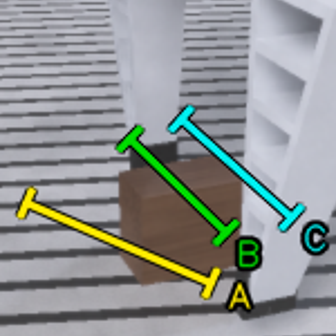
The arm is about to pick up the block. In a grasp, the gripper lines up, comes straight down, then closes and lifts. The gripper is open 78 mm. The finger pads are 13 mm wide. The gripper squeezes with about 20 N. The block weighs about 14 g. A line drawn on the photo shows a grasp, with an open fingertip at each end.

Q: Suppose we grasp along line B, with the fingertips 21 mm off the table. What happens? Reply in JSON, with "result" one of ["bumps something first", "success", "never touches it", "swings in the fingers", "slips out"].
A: {"result": "success"}
